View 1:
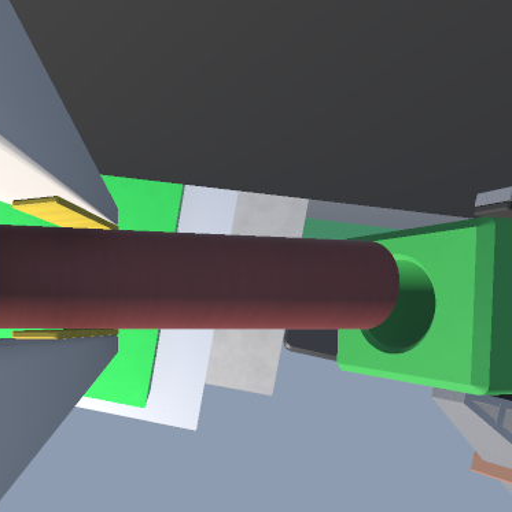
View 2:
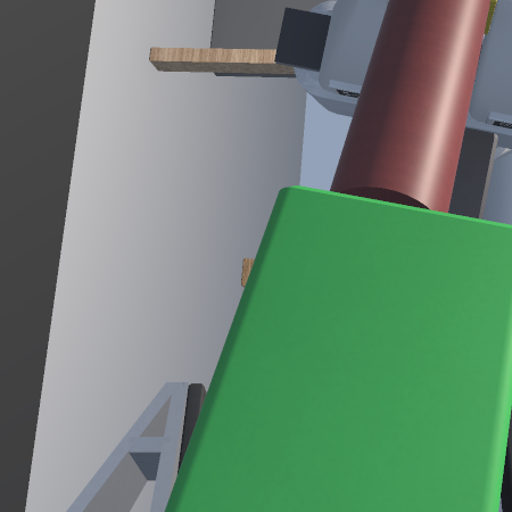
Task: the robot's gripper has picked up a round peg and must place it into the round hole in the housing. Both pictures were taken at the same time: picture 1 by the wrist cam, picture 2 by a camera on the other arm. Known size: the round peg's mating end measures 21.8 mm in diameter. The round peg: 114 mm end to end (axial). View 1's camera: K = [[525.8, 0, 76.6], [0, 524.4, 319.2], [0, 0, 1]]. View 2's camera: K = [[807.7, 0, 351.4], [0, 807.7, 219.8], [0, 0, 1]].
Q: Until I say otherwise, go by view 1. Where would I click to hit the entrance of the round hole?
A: (391, 304)
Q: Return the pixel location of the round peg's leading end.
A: (363, 285)
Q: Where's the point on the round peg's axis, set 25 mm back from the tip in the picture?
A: (273, 283)
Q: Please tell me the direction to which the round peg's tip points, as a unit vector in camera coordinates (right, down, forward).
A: [0.98, 0.01, 0.22]
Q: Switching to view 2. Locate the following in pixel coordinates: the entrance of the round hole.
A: (397, 271)
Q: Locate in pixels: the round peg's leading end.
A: (382, 225)
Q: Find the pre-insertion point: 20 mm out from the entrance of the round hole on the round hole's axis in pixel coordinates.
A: (419, 181)
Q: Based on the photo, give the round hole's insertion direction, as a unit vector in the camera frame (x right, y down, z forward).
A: [-0.23, 0.80, -0.56]
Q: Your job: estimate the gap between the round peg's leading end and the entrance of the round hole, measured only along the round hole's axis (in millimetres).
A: 9.7 mm
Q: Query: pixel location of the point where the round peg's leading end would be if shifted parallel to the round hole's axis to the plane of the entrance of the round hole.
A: (371, 270)
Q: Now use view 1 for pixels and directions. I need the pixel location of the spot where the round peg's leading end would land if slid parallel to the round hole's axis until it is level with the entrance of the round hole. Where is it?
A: (396, 286)
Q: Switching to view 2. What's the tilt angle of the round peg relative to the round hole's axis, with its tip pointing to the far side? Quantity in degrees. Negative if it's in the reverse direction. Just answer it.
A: 0
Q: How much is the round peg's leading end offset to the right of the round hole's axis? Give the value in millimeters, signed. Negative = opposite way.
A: -4.5
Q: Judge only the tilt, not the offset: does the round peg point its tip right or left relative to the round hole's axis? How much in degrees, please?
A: 0 degrees
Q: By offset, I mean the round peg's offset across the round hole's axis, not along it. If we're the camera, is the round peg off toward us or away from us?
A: away from us
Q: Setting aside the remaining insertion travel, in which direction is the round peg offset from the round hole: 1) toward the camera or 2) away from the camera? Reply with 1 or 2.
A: 2
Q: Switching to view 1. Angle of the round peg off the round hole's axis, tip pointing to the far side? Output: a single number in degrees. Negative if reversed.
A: 0
